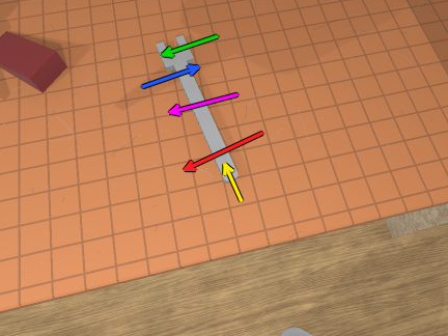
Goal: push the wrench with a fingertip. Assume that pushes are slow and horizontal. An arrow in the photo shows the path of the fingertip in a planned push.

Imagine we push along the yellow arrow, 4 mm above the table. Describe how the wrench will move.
It slides along with almost no turn.
